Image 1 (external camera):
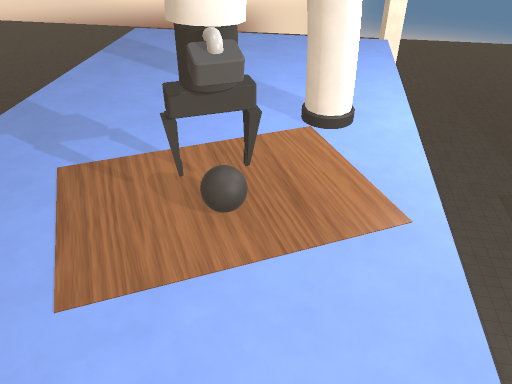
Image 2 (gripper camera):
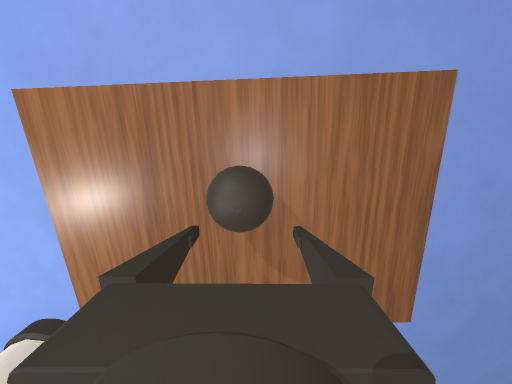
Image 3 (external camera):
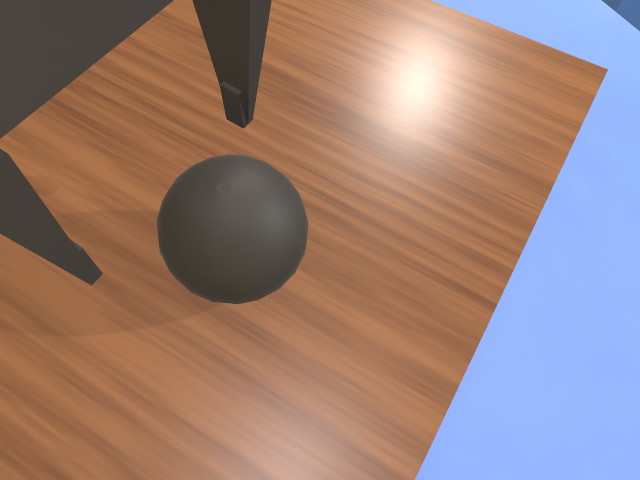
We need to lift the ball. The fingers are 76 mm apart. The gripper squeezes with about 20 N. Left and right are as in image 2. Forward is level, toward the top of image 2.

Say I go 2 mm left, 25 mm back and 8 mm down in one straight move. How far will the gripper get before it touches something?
All the way
